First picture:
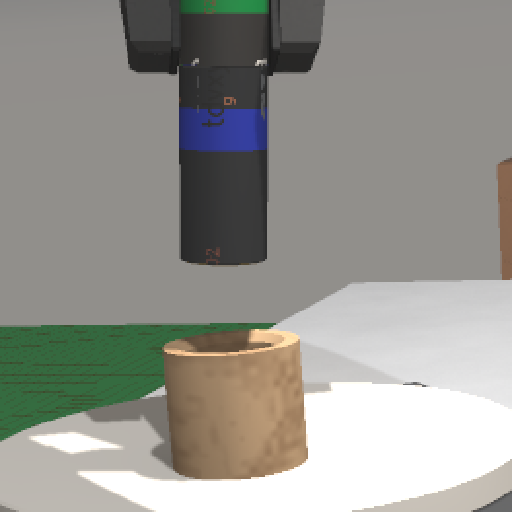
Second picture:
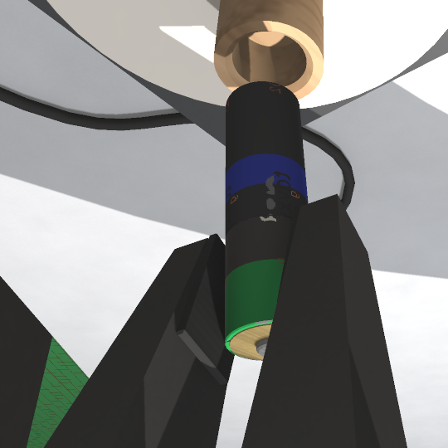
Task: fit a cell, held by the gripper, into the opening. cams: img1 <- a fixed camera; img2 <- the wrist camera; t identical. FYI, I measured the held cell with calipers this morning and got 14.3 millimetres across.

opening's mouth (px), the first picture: [230, 342]
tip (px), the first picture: [223, 260]
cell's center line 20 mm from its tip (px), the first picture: [223, 137]
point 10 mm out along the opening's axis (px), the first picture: [225, 282]
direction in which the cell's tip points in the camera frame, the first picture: [-0.01, 0.97, 0.24]
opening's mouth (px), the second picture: [269, 65]
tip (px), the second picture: [263, 107]
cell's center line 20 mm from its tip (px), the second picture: [266, 188]
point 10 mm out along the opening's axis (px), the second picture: [267, 100]
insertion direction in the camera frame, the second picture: [-0.05, -0.85, 0.52]
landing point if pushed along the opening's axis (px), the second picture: [265, 59]
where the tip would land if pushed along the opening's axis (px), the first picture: [230, 340]
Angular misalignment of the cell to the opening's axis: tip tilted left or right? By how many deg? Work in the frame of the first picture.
4.7° left
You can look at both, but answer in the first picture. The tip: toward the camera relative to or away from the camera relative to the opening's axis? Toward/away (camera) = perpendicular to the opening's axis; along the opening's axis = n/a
away
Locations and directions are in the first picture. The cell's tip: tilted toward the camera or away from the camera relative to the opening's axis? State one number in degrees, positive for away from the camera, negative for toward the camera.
-0.4
